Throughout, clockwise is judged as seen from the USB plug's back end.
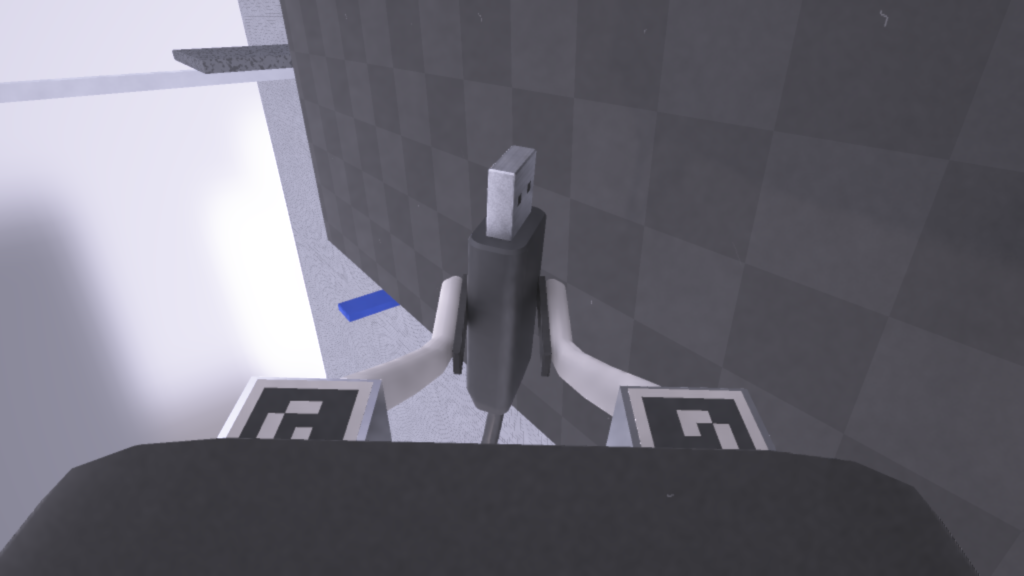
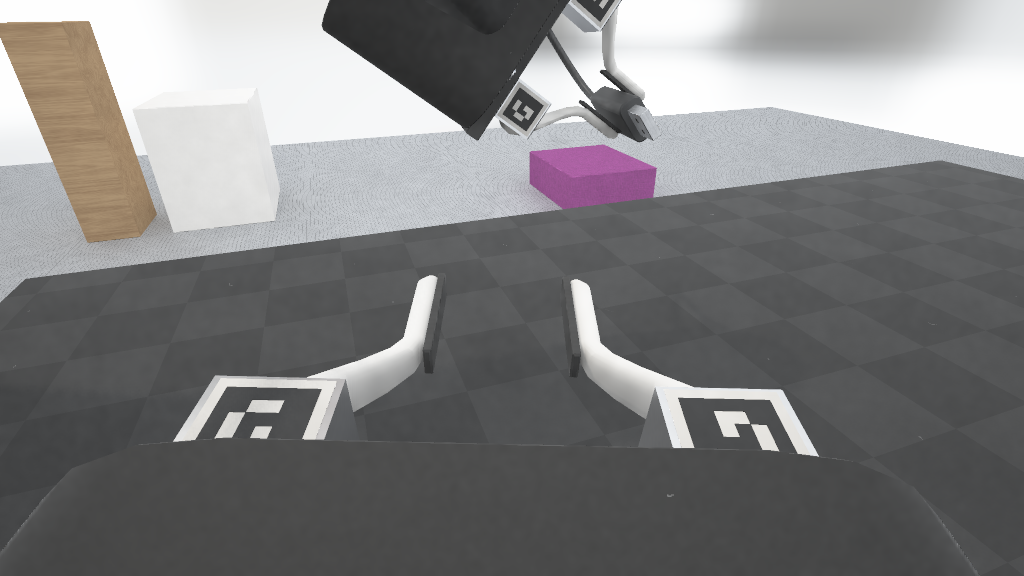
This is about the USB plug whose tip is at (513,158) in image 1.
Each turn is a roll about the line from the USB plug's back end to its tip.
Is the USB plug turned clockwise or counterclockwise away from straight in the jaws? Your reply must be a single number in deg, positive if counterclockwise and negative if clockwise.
18
